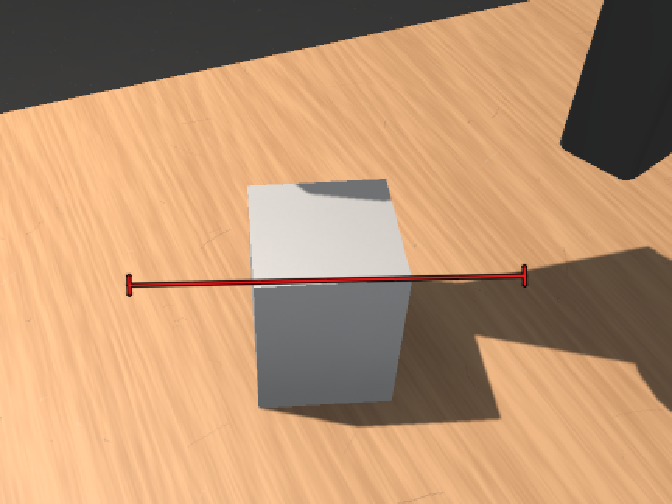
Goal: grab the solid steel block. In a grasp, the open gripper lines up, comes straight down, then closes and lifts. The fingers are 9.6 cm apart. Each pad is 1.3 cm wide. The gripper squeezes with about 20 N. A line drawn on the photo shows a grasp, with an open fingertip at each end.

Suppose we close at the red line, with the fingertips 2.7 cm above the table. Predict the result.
It's held firmly, and lifts cleanly.
